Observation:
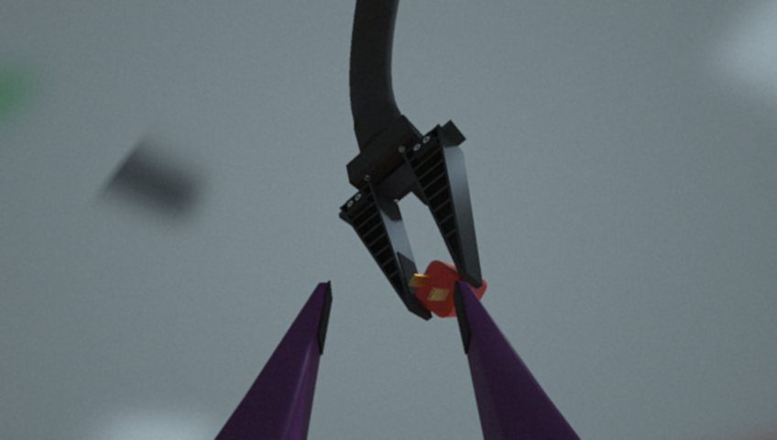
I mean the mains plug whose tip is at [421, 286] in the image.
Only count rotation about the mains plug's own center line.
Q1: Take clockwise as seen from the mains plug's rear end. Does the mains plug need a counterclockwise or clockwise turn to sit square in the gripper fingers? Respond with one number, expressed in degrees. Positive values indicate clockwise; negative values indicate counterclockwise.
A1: -27

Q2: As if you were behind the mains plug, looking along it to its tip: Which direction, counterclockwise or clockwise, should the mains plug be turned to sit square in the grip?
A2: counterclockwise

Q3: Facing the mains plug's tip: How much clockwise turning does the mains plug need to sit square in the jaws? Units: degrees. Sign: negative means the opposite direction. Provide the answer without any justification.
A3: 27

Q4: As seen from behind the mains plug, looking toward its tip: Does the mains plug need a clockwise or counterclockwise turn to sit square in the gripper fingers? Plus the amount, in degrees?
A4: counterclockwise, 27°
